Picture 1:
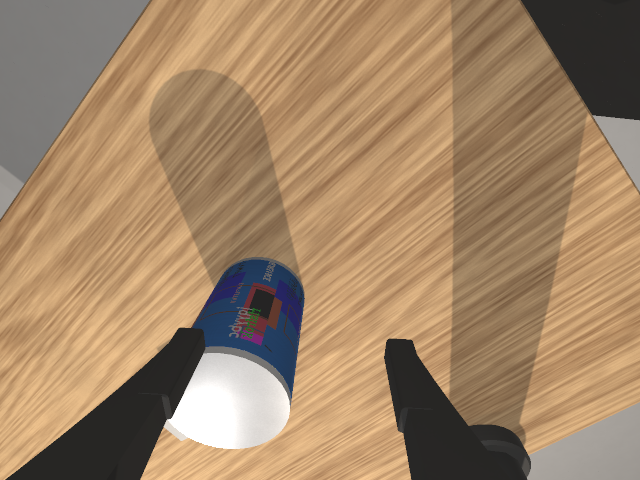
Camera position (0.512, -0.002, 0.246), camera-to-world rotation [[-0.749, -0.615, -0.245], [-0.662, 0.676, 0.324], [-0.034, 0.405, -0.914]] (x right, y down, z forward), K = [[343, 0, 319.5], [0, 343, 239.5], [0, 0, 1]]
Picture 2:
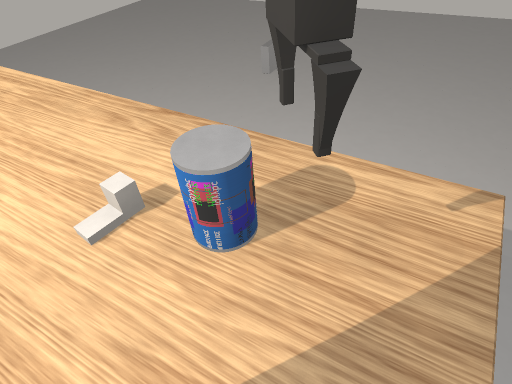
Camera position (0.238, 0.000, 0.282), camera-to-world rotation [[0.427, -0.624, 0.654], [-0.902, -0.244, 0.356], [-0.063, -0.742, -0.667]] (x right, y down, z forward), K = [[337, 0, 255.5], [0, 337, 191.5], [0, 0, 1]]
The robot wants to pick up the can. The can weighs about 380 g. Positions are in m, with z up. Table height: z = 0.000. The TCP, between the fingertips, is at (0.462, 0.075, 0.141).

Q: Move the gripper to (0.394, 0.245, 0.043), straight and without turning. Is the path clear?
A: No.
